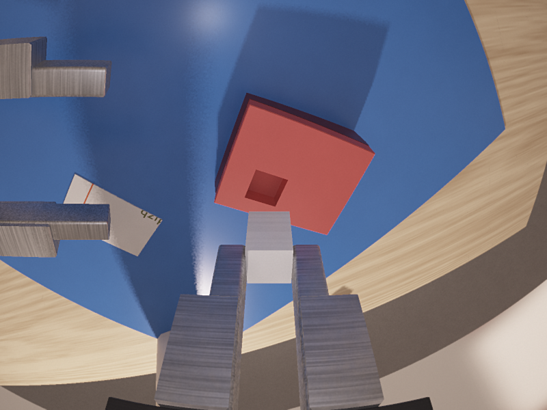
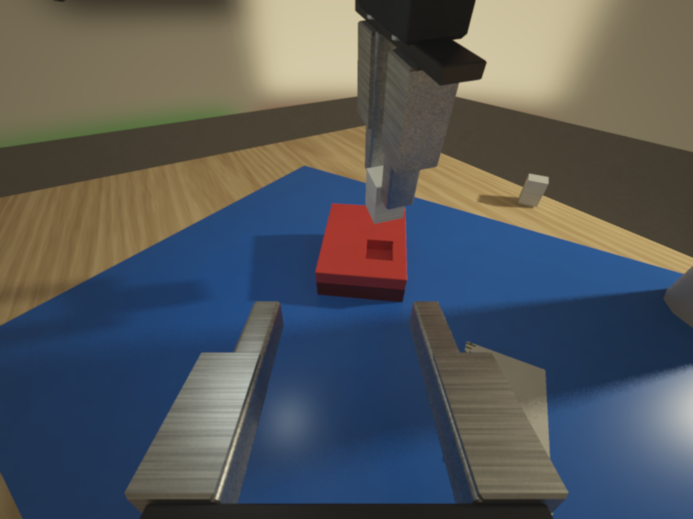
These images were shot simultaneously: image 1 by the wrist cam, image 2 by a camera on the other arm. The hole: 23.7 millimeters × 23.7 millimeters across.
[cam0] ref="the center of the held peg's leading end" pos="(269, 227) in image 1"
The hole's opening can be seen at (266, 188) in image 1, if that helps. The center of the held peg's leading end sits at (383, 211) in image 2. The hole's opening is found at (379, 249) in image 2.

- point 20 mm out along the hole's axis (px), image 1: (267, 204)
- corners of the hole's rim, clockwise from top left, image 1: (255, 169), (288, 179), (275, 206), (244, 197)
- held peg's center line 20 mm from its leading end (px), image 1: (269, 250)
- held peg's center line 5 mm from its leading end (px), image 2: (384, 206)
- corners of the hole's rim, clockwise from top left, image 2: (367, 239), (393, 241), (392, 260), (365, 258)
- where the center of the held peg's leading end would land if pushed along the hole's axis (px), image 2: (379, 249)
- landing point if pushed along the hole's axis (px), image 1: (265, 188)

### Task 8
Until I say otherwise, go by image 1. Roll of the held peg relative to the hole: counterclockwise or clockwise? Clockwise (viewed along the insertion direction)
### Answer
counterclockwise

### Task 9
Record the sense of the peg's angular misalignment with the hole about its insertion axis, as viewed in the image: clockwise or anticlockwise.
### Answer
anticlockwise

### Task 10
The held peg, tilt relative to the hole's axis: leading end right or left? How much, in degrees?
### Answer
right, 3°

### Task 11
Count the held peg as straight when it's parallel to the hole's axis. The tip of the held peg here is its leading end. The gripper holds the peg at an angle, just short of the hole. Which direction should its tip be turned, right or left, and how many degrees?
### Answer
Left, 3 degrees

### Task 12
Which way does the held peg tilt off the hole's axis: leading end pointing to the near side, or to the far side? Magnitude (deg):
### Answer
far side, 1°

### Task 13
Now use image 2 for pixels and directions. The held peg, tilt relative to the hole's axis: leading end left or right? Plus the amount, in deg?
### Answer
0°

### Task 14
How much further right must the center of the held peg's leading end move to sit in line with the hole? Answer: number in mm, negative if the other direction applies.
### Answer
0.0
